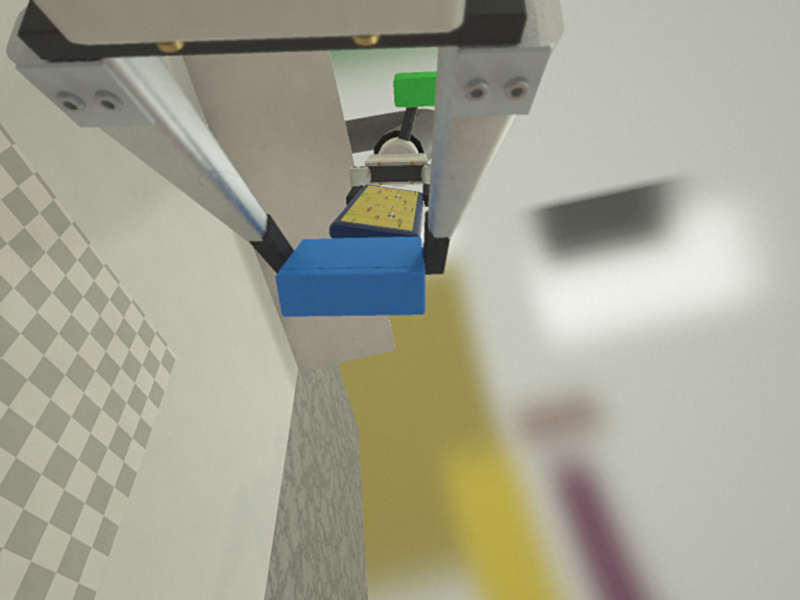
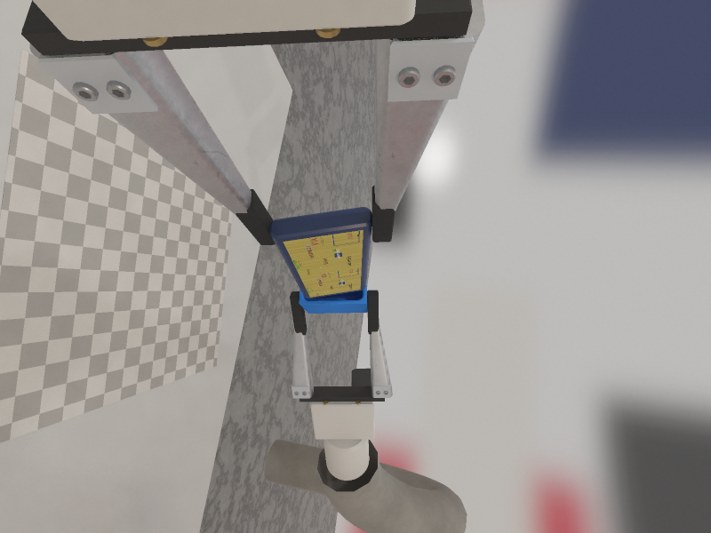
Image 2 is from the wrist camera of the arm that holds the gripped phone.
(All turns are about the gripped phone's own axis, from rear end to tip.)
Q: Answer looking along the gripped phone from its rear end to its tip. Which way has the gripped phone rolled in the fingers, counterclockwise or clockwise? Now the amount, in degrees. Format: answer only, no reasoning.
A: 9° counterclockwise
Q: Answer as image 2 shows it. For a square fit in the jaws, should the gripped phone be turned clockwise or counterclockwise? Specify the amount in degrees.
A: 9° clockwise
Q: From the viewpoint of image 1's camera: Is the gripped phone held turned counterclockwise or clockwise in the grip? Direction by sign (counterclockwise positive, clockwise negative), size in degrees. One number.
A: -9
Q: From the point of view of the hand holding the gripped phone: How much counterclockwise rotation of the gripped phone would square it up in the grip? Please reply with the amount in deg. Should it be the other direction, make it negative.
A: -9
